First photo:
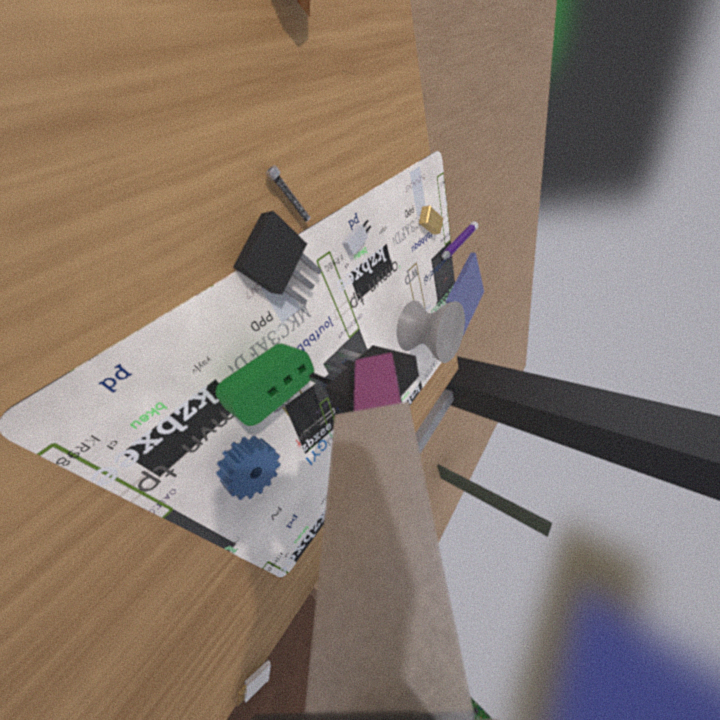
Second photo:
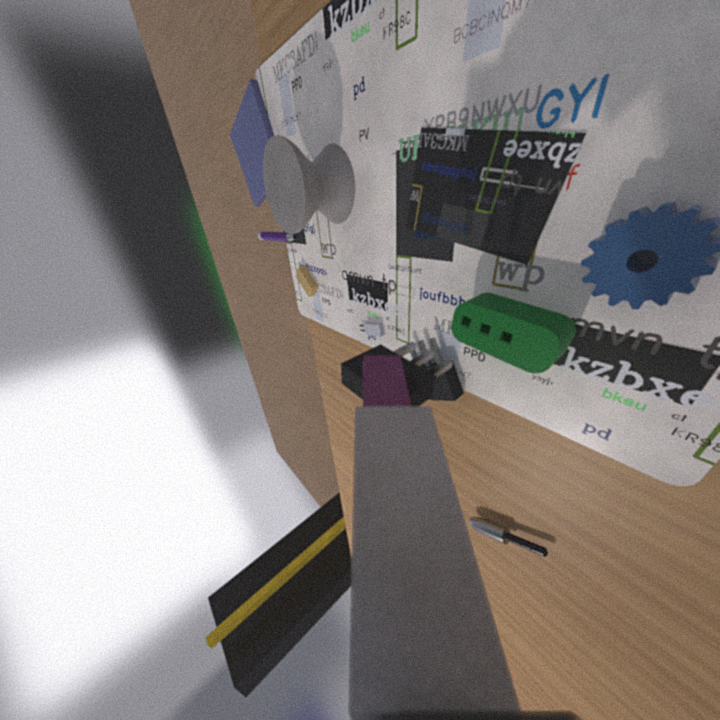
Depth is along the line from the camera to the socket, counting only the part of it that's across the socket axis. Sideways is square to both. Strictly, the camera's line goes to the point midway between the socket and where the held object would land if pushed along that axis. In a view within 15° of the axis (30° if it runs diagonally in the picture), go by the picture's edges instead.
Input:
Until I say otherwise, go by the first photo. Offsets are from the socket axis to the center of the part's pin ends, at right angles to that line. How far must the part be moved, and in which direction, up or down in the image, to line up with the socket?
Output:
18 mm down

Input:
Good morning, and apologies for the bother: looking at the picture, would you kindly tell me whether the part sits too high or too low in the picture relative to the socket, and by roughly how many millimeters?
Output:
Too high, by 18 mm
